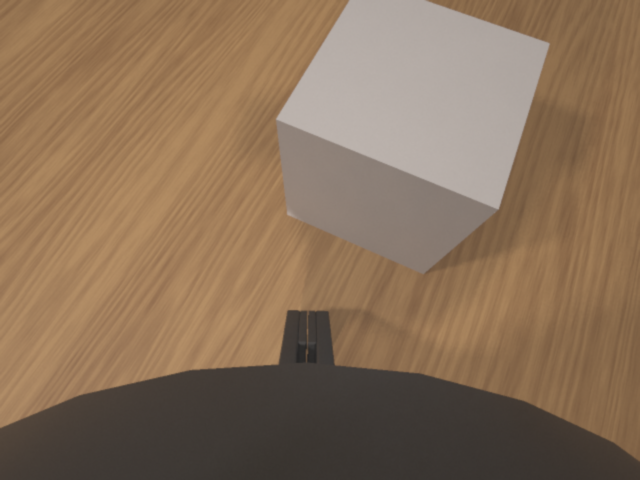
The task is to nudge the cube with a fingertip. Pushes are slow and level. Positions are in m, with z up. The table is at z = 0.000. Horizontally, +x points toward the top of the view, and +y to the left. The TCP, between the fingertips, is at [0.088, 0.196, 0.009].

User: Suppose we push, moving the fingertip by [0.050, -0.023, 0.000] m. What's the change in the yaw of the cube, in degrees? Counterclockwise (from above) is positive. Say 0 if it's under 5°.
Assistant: 0

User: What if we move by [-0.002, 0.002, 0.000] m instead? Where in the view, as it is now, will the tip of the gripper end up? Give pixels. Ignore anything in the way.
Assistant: [302, 346]

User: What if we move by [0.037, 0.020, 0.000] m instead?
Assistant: [251, 230]

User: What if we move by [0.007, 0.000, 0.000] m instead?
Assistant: [307, 316]

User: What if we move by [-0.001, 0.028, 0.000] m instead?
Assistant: [218, 342]

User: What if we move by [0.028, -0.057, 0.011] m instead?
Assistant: [487, 246]

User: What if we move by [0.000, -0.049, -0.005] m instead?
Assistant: [453, 340]
